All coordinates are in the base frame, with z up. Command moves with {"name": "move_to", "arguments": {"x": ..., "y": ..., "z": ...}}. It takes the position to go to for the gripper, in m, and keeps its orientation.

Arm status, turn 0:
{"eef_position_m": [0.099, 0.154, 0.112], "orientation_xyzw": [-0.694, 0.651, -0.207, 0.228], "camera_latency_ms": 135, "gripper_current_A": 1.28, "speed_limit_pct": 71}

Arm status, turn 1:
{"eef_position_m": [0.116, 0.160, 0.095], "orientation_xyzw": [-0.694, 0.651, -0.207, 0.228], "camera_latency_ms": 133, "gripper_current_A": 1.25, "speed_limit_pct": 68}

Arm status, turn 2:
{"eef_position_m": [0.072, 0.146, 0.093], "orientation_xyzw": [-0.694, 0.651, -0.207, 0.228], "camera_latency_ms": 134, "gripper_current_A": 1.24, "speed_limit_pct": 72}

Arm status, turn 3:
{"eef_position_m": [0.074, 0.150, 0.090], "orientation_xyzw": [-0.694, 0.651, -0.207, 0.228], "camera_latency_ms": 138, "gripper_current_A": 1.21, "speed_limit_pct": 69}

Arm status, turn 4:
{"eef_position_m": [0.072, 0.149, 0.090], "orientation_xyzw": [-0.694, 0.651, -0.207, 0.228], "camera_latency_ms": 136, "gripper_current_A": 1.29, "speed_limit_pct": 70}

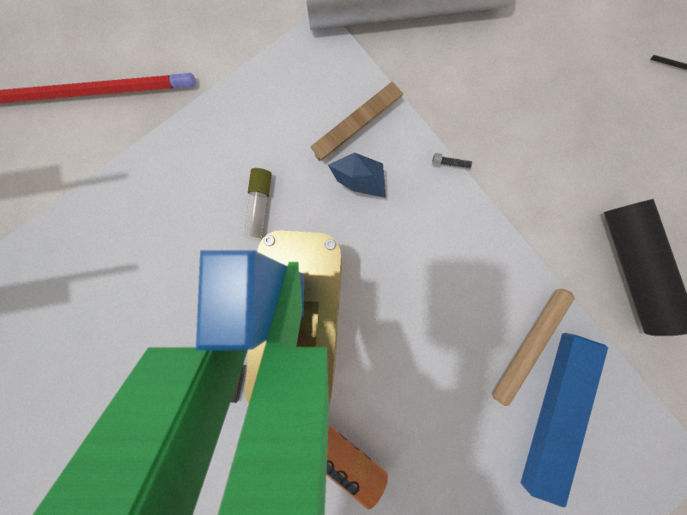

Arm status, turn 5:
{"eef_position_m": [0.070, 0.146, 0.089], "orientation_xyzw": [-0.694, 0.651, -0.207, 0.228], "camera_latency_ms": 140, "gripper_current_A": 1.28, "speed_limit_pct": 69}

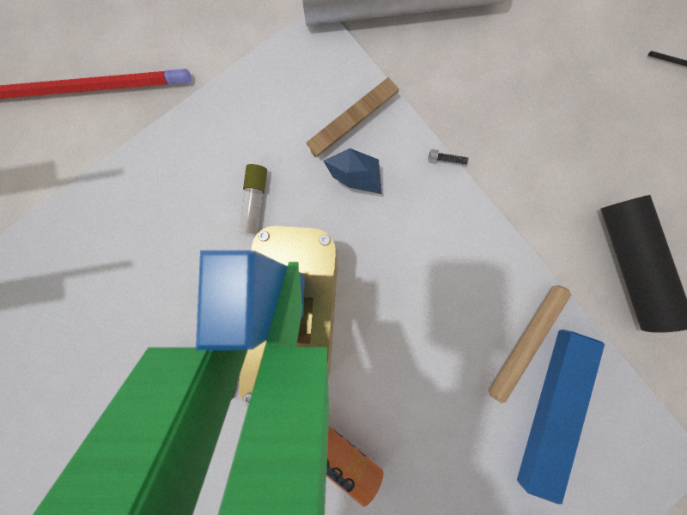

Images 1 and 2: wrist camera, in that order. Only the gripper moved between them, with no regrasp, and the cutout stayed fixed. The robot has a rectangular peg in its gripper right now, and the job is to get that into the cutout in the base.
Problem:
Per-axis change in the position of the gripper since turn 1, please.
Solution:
[-0.046, -0.014, -0.006]

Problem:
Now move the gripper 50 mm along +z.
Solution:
{"name": "move_to", "arguments": {"x": 0.070, "y": 0.146, "z": 0.139}}

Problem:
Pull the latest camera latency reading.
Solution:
140 ms
